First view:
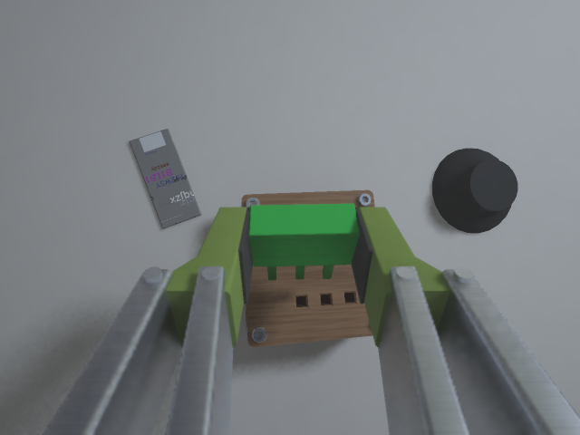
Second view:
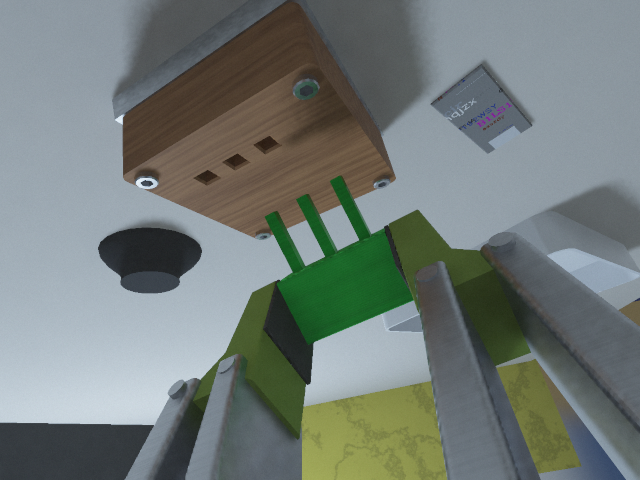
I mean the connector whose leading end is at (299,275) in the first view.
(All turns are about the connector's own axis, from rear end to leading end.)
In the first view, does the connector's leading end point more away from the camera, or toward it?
away

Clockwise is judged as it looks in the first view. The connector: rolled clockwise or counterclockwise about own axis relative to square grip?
counterclockwise

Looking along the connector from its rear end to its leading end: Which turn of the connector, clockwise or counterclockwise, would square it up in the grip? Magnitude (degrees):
2 degrees clockwise
